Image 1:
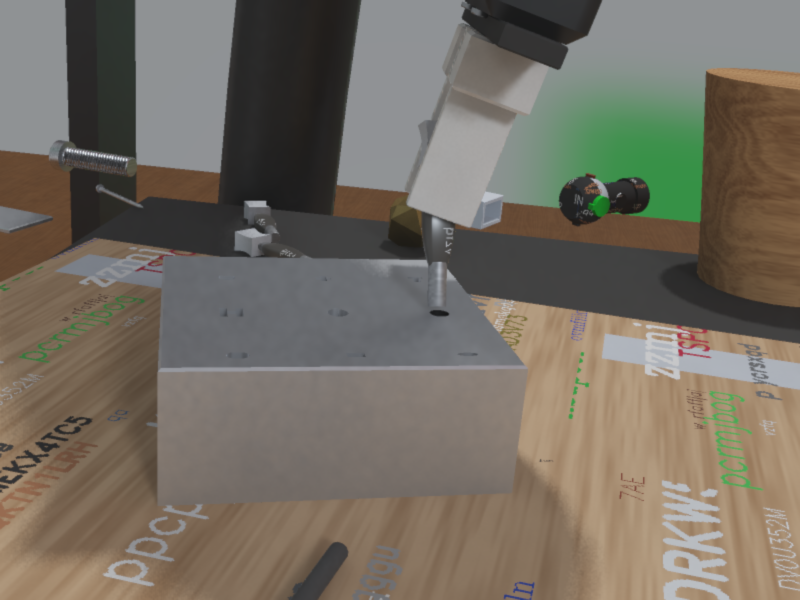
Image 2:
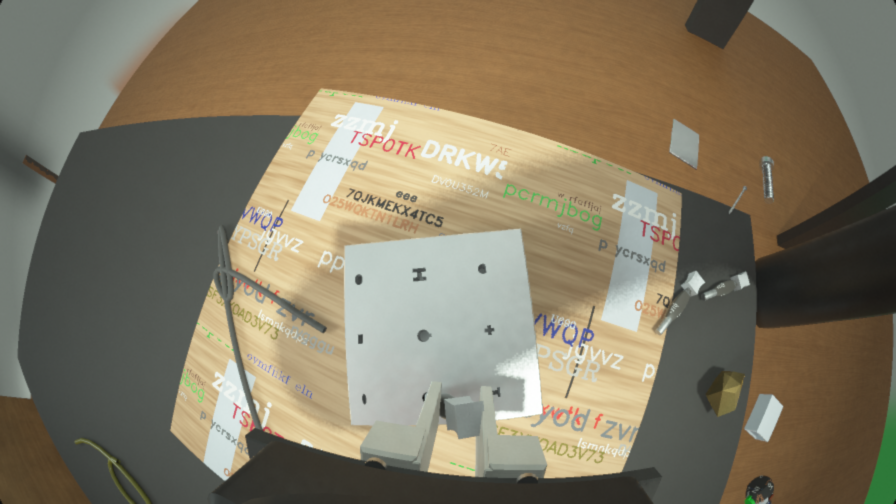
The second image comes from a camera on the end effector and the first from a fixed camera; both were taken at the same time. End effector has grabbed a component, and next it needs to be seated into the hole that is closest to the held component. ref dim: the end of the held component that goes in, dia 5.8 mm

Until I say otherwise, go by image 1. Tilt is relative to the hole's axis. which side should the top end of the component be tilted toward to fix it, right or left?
right
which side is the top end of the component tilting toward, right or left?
left
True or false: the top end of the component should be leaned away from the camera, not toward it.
False
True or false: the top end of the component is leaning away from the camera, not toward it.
True
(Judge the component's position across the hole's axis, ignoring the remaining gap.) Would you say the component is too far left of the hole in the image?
Yes
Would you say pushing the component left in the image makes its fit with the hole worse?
Yes
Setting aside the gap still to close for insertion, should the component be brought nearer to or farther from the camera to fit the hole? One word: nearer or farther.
nearer
